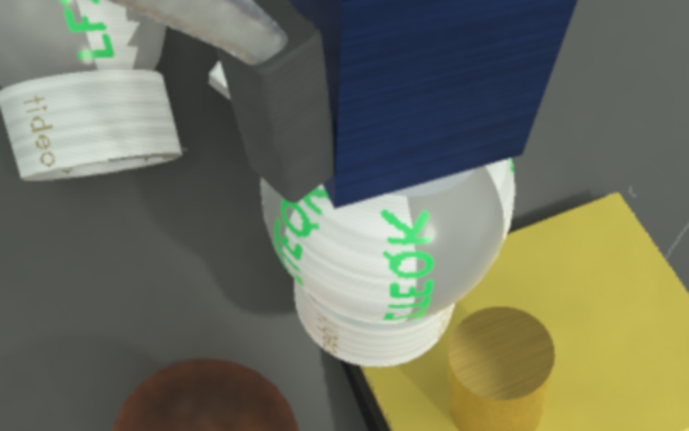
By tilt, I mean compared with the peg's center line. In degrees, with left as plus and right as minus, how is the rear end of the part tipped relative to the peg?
-8°
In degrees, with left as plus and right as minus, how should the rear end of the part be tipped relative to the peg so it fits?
+8°
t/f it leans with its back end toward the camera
true
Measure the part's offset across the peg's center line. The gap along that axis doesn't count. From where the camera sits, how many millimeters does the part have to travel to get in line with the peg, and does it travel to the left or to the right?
28.3 mm, to the right
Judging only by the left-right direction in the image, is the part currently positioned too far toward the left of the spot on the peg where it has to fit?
Yes
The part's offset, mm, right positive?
-28.3 mm
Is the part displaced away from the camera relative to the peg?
Yes
